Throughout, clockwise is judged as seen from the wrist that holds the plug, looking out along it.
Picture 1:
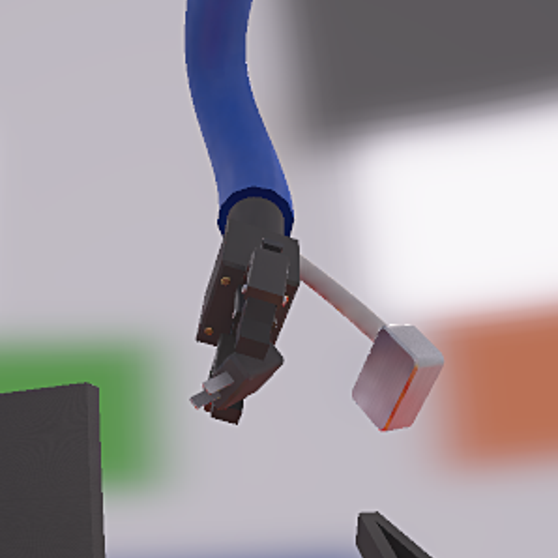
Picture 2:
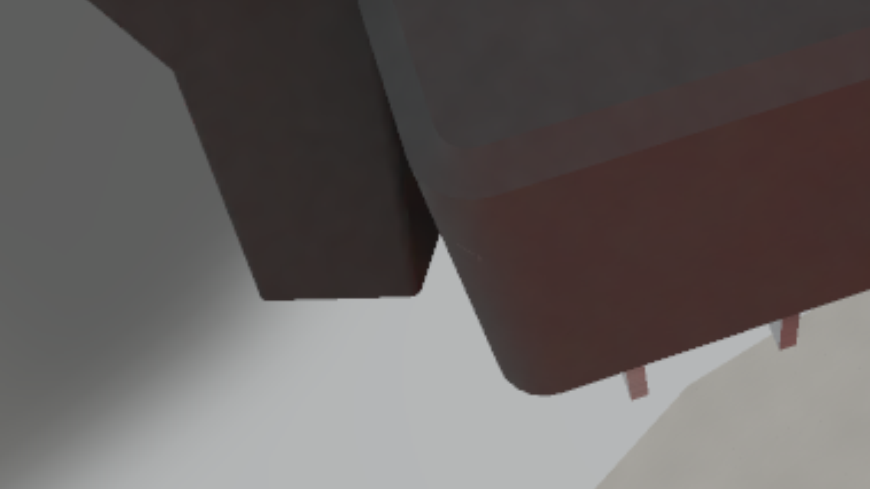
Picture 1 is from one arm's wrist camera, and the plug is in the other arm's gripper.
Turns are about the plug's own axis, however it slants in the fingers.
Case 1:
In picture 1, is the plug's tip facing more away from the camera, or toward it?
Toward
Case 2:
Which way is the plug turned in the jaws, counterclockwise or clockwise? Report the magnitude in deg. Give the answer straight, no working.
18 degrees counterclockwise
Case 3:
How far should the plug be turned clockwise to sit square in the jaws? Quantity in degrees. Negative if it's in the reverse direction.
18
